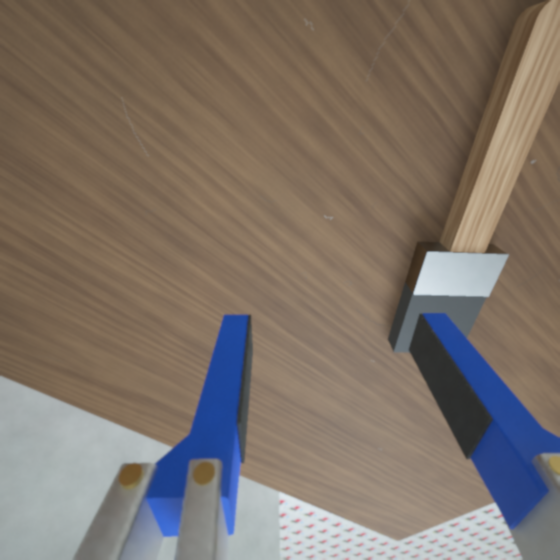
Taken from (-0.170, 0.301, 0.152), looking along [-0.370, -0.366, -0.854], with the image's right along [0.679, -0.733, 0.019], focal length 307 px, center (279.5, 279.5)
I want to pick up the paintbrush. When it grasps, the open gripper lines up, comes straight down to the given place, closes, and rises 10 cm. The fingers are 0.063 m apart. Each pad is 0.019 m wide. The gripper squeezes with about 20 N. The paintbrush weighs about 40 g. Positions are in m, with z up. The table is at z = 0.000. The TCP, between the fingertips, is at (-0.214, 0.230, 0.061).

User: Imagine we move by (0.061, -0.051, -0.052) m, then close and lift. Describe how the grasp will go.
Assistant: It's held firmly, and lifts cleanly.

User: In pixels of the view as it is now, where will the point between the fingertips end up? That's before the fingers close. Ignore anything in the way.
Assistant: (469, 249)

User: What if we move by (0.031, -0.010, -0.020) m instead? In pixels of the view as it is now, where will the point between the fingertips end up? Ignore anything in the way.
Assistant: (397, 270)

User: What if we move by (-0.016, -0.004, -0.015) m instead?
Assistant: (307, 334)

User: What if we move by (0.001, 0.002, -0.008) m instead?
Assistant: (328, 315)

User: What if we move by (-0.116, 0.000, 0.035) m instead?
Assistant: (148, 538)

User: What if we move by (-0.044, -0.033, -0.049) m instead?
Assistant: (303, 348)

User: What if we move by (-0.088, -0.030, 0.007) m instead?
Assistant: (246, 470)

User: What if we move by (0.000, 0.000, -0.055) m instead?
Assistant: (316, 264)

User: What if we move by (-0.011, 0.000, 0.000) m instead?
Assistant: (313, 347)
